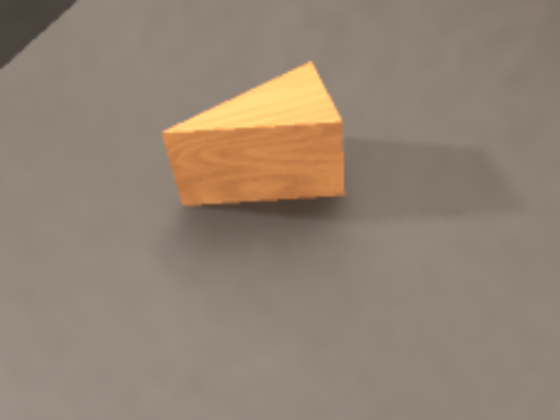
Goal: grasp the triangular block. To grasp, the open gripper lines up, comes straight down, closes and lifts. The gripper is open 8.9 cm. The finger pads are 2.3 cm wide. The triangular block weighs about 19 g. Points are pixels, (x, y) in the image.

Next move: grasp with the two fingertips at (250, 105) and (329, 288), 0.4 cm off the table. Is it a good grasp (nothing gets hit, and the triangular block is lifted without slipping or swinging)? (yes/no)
yes
